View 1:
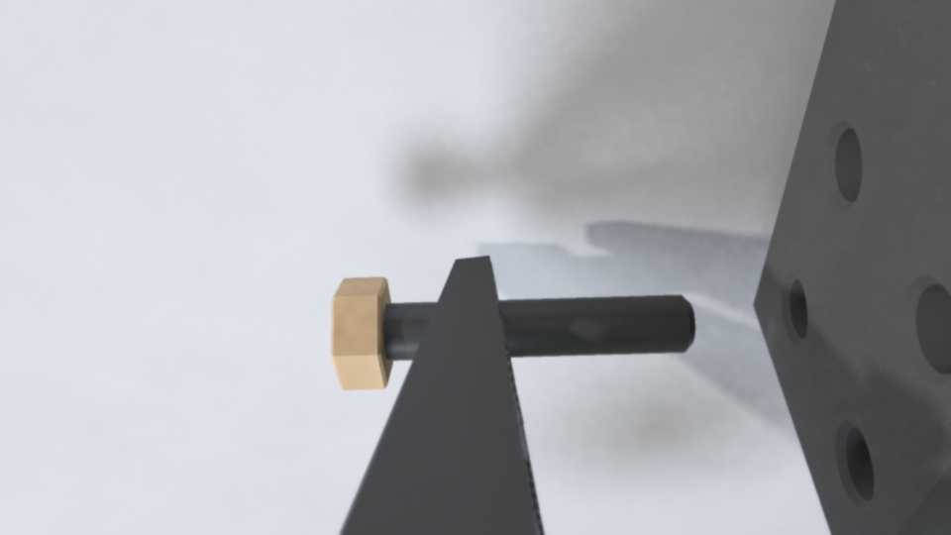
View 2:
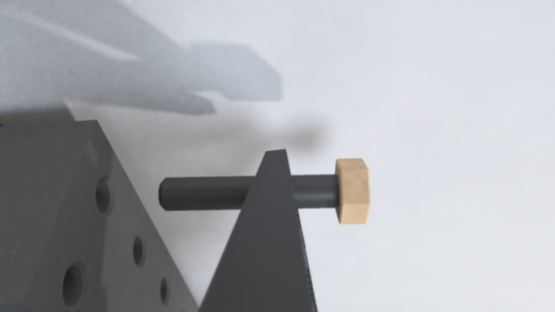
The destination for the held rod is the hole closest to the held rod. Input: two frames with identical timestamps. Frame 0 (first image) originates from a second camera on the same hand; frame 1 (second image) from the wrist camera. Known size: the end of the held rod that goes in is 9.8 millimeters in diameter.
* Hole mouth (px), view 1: (793,309)
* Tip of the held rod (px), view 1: (689,323)
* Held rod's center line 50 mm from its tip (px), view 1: (393,331)
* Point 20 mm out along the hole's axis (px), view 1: (673,317)
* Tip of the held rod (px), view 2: (161,194)
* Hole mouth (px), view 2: (105,196)
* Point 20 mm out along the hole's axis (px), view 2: (171,191)
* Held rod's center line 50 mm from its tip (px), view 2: (333,191)
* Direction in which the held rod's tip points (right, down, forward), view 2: [-1.00, 0.02, 0.02]
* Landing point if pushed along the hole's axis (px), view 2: (104,198)
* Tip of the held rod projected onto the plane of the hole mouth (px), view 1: (795,316)

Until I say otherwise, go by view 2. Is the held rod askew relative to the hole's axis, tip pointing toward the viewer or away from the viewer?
Toward

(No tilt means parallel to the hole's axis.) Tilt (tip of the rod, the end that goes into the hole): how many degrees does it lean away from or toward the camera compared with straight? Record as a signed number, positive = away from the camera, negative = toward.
-3°

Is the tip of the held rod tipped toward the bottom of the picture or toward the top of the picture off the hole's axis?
Up

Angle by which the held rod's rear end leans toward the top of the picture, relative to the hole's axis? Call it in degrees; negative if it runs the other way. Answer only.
-3

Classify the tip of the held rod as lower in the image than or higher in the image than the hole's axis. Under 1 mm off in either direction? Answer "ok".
ok

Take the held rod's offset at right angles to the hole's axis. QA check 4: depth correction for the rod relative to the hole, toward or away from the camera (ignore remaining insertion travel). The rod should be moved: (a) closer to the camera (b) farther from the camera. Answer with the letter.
b

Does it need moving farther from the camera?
Yes.

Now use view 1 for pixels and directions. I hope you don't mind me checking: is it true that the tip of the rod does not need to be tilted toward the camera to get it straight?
No

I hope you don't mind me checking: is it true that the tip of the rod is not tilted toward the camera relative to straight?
Yes
